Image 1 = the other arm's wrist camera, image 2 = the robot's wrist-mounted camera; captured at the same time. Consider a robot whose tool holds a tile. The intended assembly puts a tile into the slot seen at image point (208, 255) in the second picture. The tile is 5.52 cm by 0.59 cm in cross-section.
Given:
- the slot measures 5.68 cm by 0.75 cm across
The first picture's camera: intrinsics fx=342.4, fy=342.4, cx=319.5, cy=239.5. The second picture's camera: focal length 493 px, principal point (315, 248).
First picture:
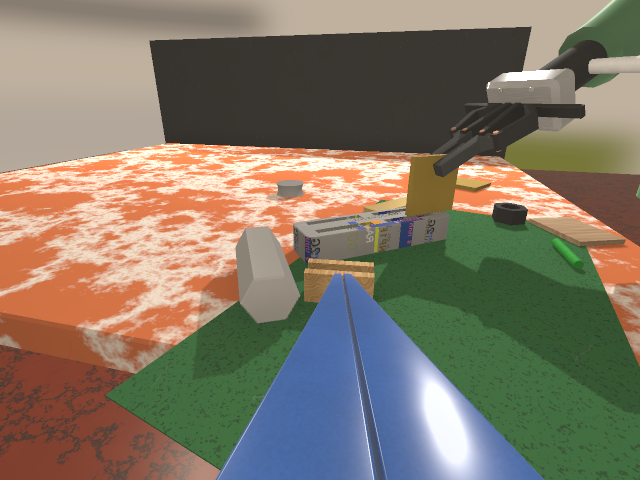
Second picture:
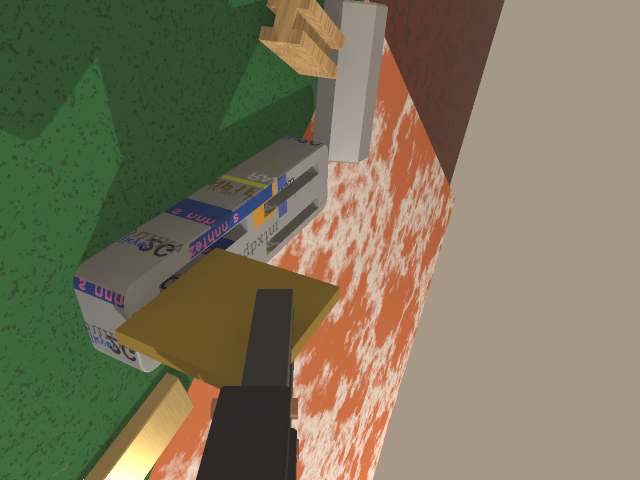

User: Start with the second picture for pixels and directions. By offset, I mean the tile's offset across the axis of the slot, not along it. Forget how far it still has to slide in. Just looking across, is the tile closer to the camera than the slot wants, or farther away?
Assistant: closer
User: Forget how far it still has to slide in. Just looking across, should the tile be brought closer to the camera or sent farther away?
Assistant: farther away
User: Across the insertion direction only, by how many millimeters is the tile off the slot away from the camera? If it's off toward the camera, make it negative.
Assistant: -16.8 mm
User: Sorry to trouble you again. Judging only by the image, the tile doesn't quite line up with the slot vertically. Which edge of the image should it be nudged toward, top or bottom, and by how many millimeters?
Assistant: Top, 17.4 mm
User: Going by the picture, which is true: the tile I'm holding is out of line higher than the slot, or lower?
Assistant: lower
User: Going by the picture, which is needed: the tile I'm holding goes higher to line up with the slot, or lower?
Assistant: higher
